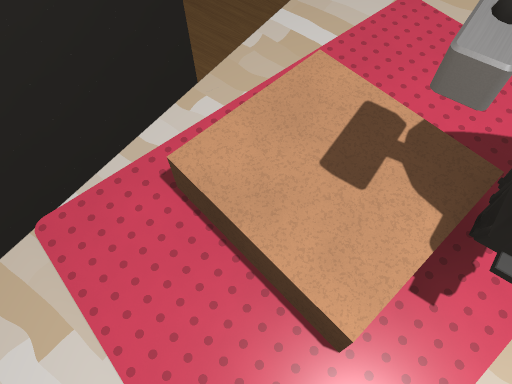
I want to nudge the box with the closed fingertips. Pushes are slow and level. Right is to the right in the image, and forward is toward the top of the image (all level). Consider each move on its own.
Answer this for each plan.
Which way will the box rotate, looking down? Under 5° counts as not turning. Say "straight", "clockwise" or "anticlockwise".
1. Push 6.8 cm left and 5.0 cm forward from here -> anticlockwise
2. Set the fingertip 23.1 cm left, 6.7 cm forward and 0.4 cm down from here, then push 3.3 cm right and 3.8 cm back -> anticlockwise
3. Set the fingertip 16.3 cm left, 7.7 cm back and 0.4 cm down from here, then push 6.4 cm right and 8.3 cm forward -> anticlockwise
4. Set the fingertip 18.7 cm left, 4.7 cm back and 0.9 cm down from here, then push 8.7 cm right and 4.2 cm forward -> anticlockwise
